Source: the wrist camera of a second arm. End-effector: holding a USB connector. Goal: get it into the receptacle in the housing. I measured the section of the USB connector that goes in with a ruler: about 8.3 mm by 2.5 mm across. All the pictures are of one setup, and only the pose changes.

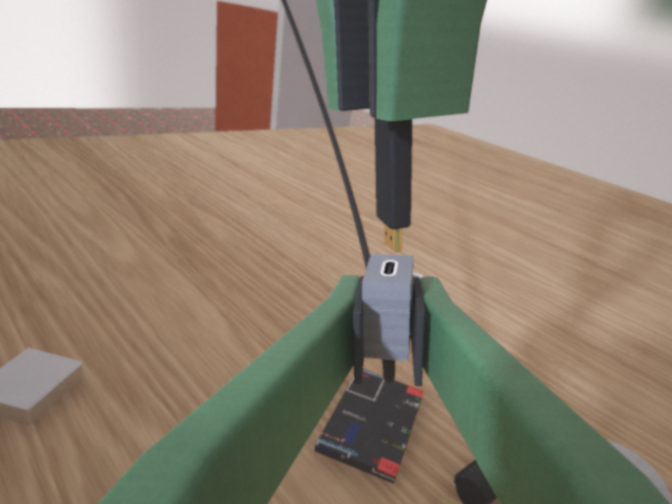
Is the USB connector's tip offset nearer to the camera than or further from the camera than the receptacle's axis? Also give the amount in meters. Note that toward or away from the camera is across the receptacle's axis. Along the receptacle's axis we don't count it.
Nearer, 0.003 m
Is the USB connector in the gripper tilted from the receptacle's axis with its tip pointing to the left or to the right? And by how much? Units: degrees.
Right, 1 deg
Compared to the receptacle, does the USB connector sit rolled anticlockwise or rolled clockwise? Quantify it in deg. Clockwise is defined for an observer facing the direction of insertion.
Anticlockwise, 27 deg
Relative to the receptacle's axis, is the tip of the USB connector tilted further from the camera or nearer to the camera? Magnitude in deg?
0 deg

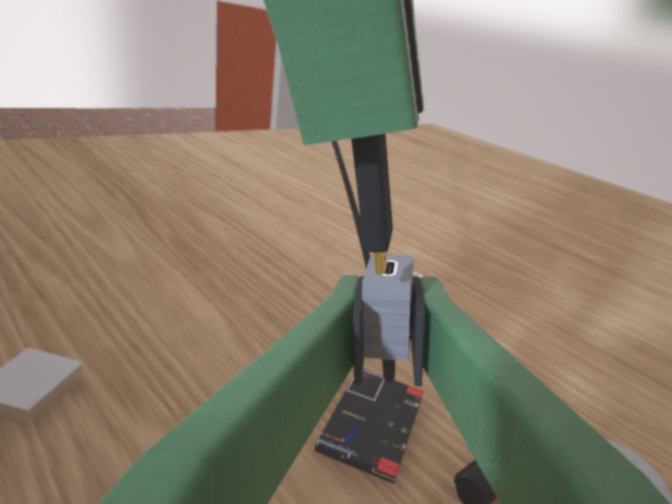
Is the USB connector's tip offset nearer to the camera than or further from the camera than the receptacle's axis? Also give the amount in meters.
Nearer, 0.013 m
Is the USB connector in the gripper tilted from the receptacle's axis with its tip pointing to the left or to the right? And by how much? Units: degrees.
Right, 5 deg
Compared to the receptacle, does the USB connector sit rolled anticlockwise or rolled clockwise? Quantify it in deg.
Clockwise, 1 deg
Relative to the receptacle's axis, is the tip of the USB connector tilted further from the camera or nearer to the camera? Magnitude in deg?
Further, 6 deg
